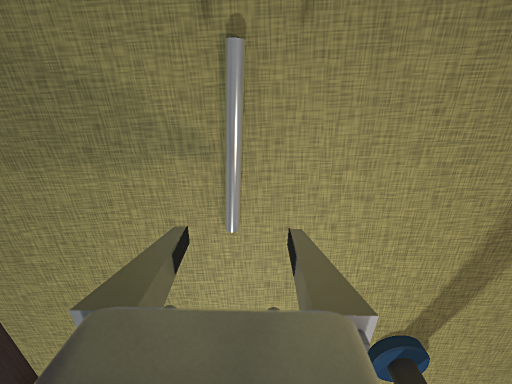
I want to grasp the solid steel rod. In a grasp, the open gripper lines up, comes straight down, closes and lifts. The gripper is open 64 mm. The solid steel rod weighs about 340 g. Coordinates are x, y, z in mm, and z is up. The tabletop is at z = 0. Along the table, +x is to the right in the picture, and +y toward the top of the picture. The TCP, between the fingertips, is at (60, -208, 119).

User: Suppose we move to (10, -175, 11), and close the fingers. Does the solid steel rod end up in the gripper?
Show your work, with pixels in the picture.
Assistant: Open fingertips: (164, 147) and (227, 148)
Their height above the table: 11 mm
Way in: a finger hits the solid steel rod at (232, 155).
Answer: No

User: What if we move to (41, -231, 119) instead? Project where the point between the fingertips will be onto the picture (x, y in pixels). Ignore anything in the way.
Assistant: (213, 263)

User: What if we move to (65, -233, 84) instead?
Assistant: (249, 237)

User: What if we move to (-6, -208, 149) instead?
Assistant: (109, 268)

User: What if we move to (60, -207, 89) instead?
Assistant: (242, 212)

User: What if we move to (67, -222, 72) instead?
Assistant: (251, 218)

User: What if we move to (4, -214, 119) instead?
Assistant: (153, 243)

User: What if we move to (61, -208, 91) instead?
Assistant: (242, 214)

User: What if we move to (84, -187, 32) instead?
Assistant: (269, 164)
